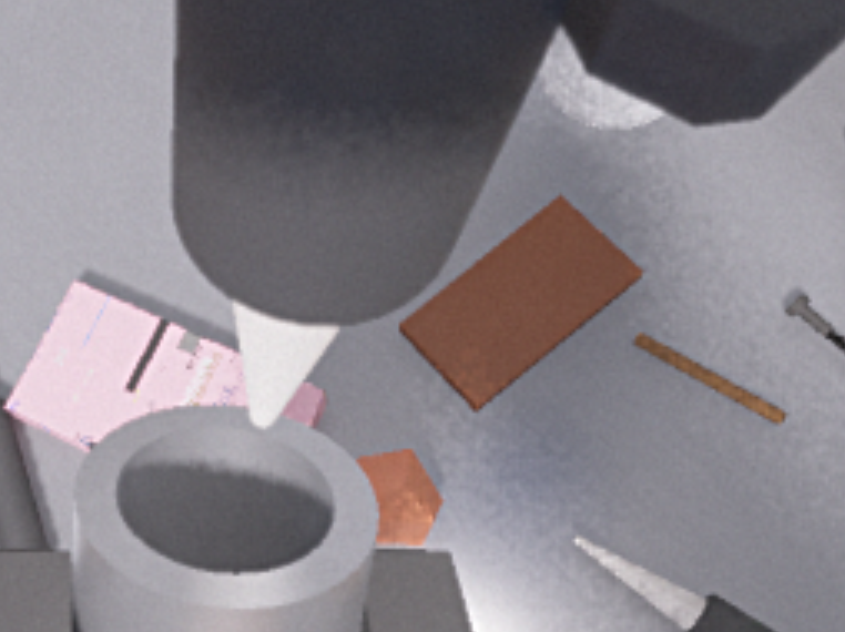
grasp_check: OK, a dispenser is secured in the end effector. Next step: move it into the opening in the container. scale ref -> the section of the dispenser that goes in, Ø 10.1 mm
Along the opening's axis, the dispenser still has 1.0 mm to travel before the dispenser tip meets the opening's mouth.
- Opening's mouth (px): [224, 495]
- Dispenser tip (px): [262, 414]
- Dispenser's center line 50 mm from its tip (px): [350, 45]
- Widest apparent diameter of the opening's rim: 220 px
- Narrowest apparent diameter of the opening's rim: 145 px
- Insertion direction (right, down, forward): [-0.02, 0.86, 0.50]
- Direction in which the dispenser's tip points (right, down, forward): [0.05, 0.44, 0.90]
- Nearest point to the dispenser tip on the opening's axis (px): [225, 485]
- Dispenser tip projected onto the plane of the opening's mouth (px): [261, 424]
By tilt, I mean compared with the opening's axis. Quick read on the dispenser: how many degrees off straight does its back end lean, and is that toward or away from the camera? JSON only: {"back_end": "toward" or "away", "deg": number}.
{"back_end": "toward", "deg": 34}
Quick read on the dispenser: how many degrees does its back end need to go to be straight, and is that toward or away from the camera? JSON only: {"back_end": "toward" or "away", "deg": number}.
{"back_end": "away", "deg": 34}
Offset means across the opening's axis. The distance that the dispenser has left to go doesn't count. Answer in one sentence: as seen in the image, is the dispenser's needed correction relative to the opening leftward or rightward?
Its needed correction is leftward.
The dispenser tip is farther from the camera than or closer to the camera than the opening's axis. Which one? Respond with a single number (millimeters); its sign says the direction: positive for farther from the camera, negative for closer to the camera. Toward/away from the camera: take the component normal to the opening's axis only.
9.0
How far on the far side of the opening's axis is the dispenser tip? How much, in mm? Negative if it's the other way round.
9.0
